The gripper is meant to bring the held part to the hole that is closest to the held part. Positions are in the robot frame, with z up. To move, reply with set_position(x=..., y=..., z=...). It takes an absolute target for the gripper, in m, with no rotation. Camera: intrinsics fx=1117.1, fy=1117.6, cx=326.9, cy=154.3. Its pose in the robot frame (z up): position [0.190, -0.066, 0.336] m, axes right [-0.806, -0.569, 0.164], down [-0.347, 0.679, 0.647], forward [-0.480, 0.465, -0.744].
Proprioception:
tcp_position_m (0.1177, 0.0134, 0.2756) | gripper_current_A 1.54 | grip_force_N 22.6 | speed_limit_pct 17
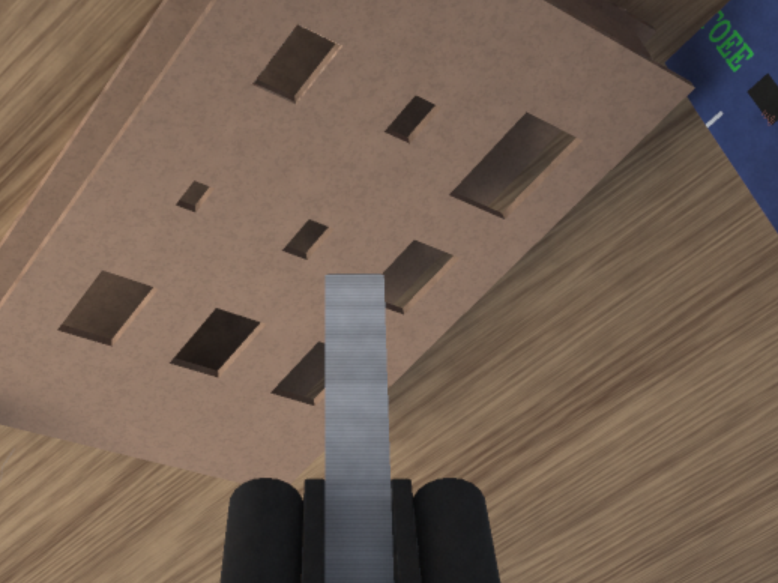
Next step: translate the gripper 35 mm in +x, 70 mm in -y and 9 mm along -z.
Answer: set_position(x=0.1527, y=-0.0566, z=0.2666)

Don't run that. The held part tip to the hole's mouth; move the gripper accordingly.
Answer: set_position(x=0.1177, y=0.0135, z=0.2299)
